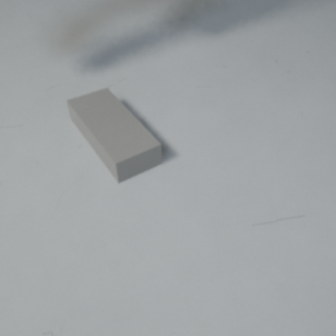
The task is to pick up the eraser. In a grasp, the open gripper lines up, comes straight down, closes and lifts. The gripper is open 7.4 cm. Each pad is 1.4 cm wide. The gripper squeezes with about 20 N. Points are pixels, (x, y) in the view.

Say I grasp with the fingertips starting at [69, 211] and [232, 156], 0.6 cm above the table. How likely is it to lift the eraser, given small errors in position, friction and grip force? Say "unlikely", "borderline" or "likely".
unlikely
